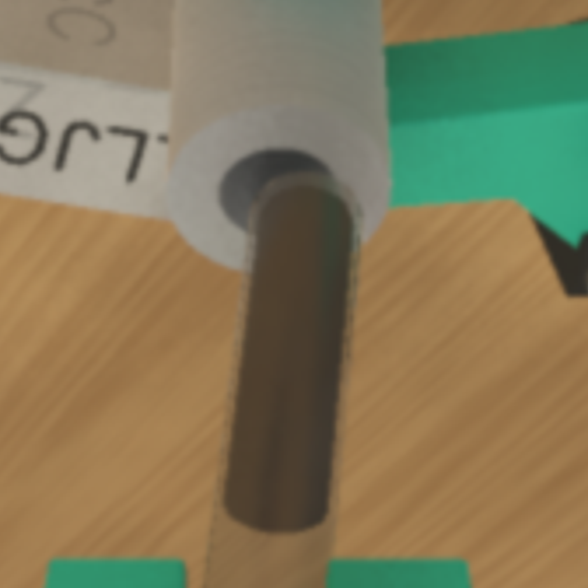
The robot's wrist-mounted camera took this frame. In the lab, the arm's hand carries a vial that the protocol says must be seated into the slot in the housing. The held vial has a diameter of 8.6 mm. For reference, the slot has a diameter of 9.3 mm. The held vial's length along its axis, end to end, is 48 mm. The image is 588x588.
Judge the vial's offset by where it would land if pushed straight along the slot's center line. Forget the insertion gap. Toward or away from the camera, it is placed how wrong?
Too much toward the camera

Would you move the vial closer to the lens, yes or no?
No

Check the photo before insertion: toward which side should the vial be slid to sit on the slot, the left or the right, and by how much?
The left, 2.3 mm

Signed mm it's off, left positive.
-2.3 mm

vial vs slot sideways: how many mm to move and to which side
2.3 mm, left

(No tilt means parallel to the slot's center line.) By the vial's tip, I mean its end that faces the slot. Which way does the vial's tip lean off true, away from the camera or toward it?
Toward

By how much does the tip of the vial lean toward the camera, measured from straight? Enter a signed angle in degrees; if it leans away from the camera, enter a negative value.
4°

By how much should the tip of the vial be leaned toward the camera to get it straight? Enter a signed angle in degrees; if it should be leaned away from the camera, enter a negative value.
-4°

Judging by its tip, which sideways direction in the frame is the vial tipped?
Right
